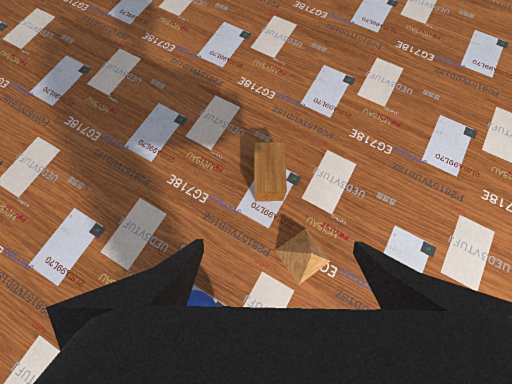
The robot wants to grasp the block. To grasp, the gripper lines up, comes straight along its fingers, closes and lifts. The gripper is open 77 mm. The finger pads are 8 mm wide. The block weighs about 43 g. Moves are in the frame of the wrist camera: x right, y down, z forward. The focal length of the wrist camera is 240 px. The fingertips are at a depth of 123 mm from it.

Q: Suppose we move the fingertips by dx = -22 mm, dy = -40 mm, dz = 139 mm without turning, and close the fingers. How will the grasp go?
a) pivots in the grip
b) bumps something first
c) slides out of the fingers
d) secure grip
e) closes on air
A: b

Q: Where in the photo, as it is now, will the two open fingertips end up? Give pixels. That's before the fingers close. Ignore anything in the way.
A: (211, 180) and (281, 181)
